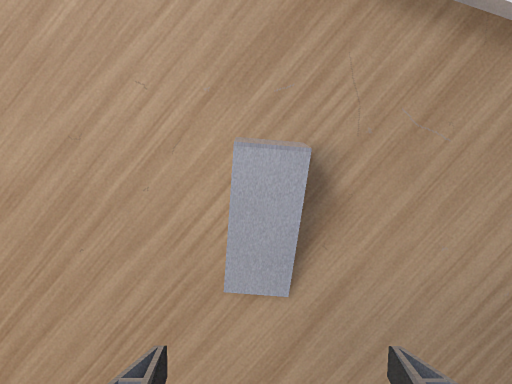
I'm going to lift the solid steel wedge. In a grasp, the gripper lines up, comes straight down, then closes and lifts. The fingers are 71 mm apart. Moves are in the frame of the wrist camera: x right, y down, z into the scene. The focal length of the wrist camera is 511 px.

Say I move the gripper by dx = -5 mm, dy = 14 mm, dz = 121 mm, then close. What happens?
The fingers miss it, and close on air.

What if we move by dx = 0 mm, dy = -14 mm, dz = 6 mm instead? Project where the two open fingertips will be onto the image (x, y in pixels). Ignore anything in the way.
[170, 311] and [383, 312]

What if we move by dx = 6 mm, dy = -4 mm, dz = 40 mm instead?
[199, 317] and [376, 318]

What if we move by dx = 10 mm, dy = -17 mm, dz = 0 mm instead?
[199, 309] and [419, 310]

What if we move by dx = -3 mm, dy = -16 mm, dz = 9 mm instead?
[163, 305] and [372, 306]

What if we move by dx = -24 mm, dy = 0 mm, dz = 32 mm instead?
[120, 332] and [304, 333]
